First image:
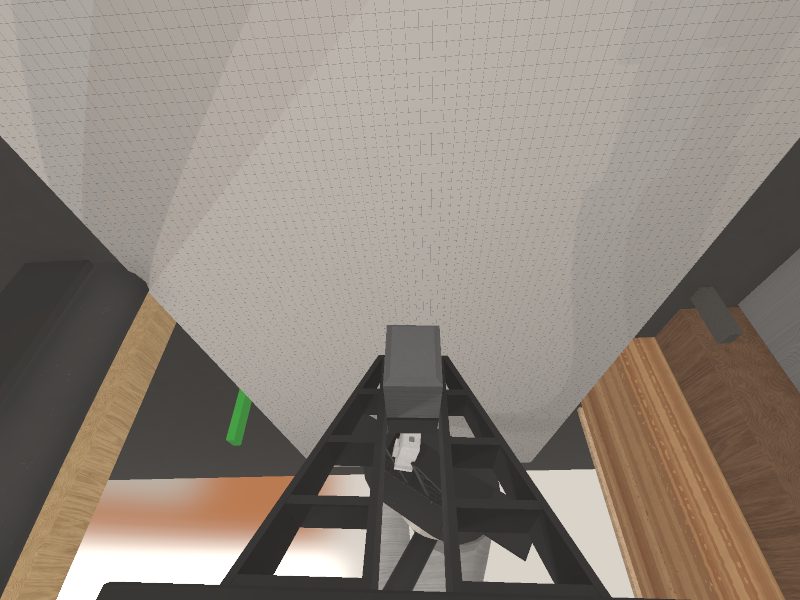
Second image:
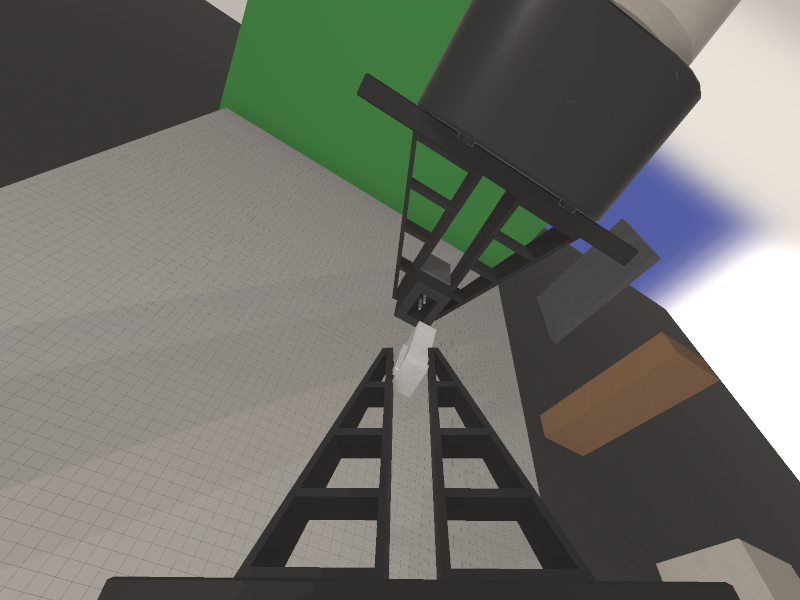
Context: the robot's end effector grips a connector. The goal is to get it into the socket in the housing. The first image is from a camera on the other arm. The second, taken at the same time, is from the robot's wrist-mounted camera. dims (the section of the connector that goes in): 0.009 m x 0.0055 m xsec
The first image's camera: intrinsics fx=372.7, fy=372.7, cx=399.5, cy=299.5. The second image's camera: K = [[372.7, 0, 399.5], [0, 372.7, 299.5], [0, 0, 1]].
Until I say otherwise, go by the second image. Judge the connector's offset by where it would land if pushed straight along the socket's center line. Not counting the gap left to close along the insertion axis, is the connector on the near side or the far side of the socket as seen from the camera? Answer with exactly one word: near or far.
near
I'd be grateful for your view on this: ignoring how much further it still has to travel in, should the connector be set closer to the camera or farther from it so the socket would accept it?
farther
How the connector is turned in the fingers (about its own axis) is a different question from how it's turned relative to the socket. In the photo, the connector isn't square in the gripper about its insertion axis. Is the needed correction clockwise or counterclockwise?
Counterclockwise
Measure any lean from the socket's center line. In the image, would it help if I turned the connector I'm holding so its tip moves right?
No
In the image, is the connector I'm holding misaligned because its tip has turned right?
Yes
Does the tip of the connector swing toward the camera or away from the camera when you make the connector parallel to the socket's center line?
toward
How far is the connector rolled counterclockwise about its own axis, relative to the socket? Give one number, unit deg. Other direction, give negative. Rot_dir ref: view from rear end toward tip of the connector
6
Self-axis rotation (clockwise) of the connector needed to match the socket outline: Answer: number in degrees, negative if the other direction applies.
6
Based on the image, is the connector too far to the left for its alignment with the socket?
No
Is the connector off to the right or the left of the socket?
It's off to the right.
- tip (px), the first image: (412, 434)
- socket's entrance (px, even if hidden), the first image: (412, 405)
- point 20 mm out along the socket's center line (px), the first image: (412, 433)
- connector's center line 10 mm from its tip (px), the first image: (408, 445)
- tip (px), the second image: (421, 335)
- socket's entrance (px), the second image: (421, 308)
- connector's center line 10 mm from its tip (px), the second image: (414, 356)
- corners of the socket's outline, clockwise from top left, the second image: (421, 293), (437, 302), (422, 322), (406, 314)
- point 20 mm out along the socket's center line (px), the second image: (418, 346)
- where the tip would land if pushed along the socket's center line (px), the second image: (423, 304)
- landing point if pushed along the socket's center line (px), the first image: (412, 410)
